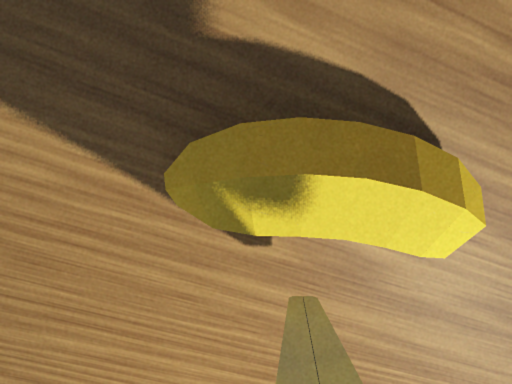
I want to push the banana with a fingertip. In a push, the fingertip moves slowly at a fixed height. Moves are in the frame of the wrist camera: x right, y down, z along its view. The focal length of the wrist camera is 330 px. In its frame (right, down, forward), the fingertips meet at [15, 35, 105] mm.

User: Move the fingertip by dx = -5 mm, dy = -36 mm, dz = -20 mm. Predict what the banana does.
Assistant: It slides, and turns clockwise by about 20° (seen from above).

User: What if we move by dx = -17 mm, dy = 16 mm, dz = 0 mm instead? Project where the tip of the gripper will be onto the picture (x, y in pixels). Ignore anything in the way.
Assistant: [248, 352]

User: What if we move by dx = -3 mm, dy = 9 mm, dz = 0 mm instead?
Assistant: [293, 329]

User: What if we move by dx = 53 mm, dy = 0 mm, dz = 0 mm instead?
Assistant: [468, 301]

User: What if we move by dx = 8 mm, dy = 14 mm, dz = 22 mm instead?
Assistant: [313, 319]

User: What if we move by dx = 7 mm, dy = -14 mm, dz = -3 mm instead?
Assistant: [326, 258]

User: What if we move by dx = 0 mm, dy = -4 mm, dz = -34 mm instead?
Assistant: [323, 333]

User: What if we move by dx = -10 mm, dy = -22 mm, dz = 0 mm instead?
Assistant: [271, 232]
